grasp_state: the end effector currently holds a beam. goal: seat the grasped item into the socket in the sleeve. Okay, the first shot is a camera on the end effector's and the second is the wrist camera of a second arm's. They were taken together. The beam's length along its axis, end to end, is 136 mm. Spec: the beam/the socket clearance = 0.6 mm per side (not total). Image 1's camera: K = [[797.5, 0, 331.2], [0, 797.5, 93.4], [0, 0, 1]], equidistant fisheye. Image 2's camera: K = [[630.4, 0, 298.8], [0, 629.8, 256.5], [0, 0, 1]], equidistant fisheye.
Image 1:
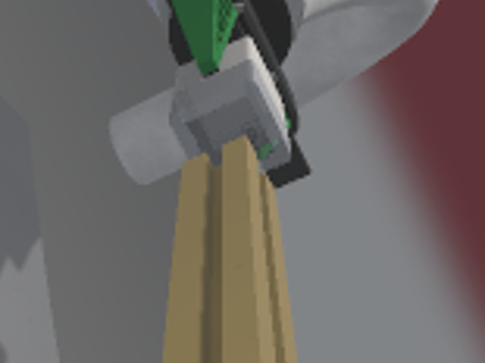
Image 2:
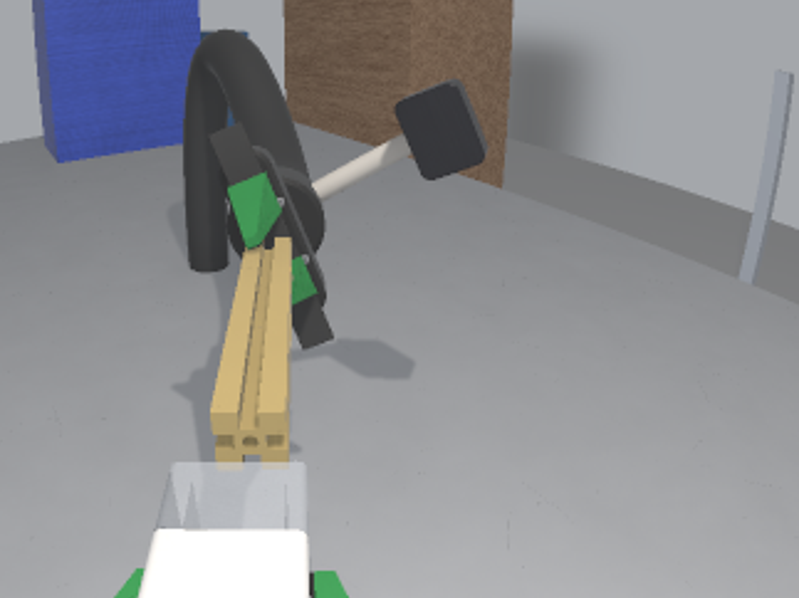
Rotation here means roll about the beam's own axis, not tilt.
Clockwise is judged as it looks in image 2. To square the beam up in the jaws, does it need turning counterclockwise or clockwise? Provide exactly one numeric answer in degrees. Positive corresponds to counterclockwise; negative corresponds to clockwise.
21
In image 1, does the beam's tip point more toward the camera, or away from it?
away
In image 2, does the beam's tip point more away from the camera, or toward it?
toward
